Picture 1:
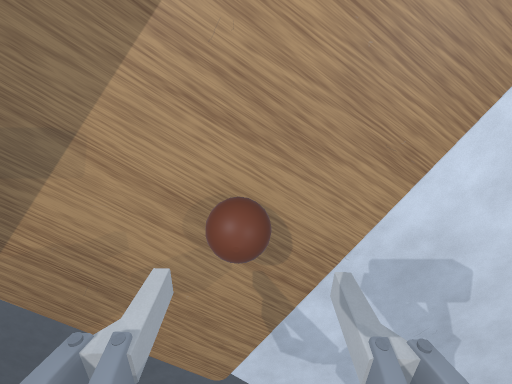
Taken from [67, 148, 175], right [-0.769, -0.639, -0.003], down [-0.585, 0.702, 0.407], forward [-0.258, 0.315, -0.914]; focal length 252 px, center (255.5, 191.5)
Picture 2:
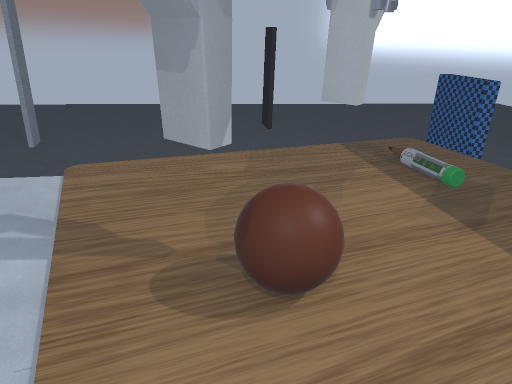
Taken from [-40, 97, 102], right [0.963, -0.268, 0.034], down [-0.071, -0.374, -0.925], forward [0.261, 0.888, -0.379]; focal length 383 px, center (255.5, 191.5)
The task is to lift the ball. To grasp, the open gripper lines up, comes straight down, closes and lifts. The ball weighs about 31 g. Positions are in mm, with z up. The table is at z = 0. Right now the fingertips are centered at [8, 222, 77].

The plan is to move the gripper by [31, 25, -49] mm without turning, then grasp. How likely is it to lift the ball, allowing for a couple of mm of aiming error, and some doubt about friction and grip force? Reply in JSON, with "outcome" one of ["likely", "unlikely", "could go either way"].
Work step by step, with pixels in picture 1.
Open fingertips: [135, 228] and [254, 230]
Their height above the table: 27 mm
Way in: a finger hits the ball at [255, 246].
Answer: {"outcome": "unlikely"}

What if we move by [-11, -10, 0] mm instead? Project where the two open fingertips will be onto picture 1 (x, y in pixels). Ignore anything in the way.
[201, 280] and [362, 283]

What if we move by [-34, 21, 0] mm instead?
[203, 332] and [346, 334]

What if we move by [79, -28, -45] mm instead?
[102, 122] and [250, 126]

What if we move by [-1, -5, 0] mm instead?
[178, 276] and [340, 280]

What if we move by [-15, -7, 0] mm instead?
[203, 287] and [361, 290]

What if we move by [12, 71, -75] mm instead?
[142, 259] and [238, 261]

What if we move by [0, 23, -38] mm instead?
[170, 260] and [291, 263]
